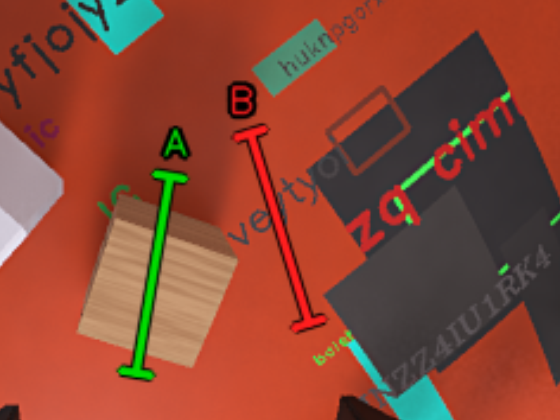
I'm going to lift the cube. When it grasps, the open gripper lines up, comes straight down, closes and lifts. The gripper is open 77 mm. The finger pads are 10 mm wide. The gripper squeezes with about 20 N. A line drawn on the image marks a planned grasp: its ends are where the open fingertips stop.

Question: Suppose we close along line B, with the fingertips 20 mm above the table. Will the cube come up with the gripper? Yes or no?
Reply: No
